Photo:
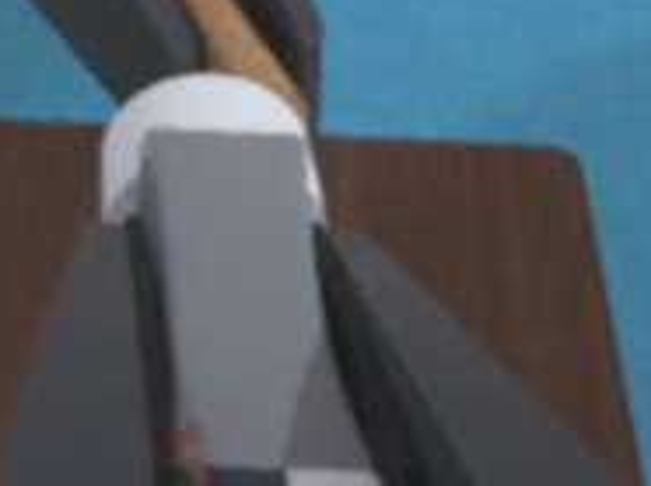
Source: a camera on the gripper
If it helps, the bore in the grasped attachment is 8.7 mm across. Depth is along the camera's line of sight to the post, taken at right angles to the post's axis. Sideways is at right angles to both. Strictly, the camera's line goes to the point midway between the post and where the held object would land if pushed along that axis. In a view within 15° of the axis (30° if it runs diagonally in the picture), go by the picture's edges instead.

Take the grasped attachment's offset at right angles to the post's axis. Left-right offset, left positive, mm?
6 mm
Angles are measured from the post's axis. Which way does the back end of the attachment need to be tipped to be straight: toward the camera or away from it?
The back end needs to be tipped toward the camera.
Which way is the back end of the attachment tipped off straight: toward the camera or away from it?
The back end is tipped away from the camera.
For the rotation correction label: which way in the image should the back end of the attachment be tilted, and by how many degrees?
Right, 16°
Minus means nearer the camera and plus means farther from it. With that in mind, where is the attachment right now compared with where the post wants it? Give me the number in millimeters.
-3 mm
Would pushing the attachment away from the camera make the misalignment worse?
No
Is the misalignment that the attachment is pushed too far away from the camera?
No
